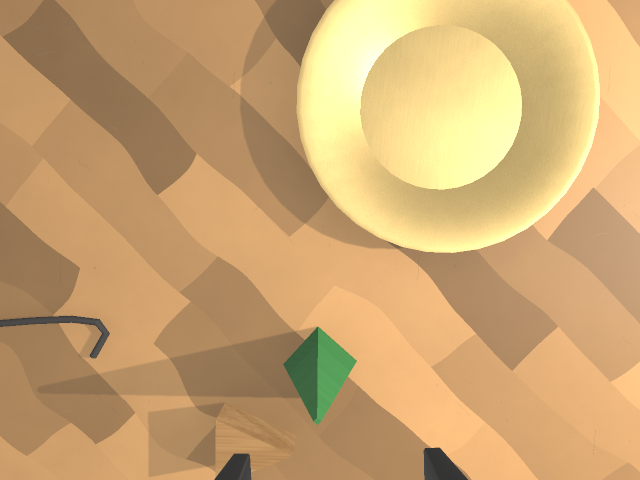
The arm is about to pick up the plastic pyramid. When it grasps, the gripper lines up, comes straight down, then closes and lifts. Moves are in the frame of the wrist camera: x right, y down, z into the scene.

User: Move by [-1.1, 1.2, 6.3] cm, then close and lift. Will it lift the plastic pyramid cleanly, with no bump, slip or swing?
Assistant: No.

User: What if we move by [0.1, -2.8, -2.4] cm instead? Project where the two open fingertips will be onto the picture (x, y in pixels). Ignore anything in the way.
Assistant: [239, 418] and [446, 412]

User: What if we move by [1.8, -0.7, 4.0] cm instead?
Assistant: [306, 405] and [442, 400]

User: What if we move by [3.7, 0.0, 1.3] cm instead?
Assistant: [352, 450] and [512, 445]

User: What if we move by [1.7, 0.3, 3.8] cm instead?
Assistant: [302, 428] and [440, 424]

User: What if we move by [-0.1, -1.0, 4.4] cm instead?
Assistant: [265, 394] and [398, 390]

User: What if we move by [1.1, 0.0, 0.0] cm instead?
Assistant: [282, 468] and [455, 463]

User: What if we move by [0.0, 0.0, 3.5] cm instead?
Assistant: [264, 425] and [403, 420]
